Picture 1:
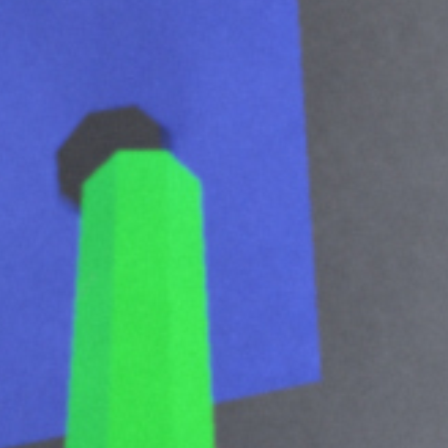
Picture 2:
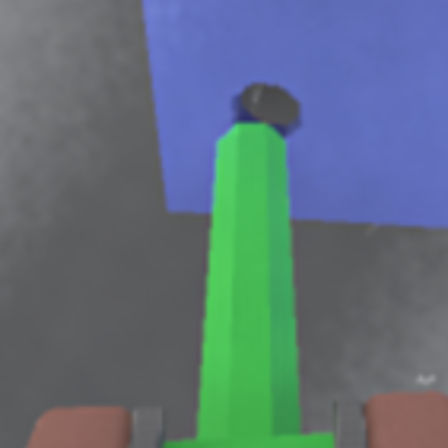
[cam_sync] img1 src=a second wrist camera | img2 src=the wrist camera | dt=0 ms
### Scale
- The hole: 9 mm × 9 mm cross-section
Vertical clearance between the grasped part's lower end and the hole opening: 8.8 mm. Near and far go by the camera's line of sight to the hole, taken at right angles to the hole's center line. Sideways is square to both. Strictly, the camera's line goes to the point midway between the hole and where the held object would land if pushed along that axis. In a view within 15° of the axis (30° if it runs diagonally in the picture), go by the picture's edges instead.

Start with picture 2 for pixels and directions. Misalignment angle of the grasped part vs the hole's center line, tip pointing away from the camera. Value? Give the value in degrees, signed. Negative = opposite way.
13
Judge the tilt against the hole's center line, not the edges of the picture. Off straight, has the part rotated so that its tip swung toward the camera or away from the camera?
Away from the camera
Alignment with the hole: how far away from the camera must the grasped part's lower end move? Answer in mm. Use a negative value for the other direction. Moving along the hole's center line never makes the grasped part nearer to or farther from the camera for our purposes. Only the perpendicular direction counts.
0.0
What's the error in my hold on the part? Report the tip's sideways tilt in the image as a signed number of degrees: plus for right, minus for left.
-10°
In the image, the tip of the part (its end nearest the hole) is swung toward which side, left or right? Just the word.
left
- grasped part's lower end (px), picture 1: (141, 202)
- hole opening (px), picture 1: (116, 166)
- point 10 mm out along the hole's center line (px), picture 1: (146, 207)
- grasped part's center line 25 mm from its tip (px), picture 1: (140, 397)
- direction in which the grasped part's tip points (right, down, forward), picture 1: [-0.11, -0.24, 0.96]
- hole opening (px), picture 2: (266, 113)
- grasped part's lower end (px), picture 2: (251, 153)
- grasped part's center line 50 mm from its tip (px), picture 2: (249, 428)
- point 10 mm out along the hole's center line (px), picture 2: (248, 158)
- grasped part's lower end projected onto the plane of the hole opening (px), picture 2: (267, 113)
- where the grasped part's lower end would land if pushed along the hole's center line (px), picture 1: (115, 167)
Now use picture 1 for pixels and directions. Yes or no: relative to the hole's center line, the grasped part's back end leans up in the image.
no
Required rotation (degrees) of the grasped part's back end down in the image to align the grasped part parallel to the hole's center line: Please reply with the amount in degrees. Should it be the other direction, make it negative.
-9
